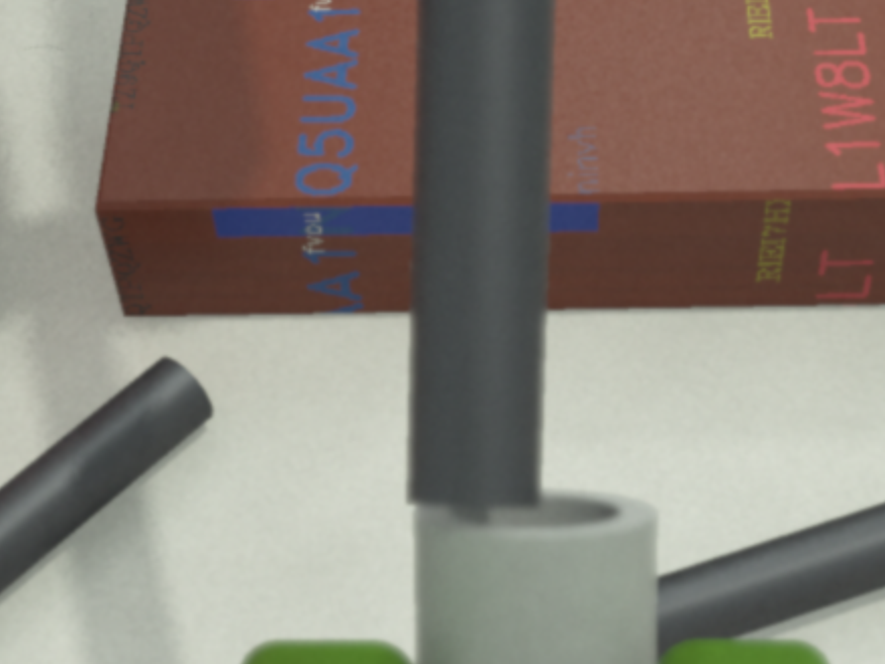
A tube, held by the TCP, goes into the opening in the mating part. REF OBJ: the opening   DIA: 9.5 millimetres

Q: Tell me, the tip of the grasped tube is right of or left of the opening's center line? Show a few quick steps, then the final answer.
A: Tip at [473, 505], opening at [535, 511]
Gap along the axis ≈ 0.9 mm
Pushed straight in, it lands at [473, 520]
Its miss has a component of 61.9 px left
Scale that way ≈ 18.46 px/mm
Offset = 61.9 / 18.46 = 3.4 mm
Answer: left
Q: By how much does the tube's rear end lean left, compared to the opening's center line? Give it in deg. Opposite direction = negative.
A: -2
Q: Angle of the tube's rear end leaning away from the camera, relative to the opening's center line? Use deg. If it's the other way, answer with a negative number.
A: +9
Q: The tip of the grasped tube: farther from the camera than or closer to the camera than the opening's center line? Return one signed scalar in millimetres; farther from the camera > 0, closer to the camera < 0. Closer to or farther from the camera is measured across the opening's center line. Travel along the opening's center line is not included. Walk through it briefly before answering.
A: Tip at [473, 505], opening at [535, 511]
Gap along the axis ≈ 0.9 mm
Pushed straight in, it lands at [473, 520]
Its miss has a component of 9.3 px closer to the camera
Scale that way ≈ 3.69 px/mm
Offset = 9.3 / 3.69 = 2.5 mm
Answer: -2.5
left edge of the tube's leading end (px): [406, 503]
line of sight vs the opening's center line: 79°
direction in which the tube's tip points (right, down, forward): [-0.03, 1.00, 0.09]
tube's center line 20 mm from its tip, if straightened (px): [470, 120]
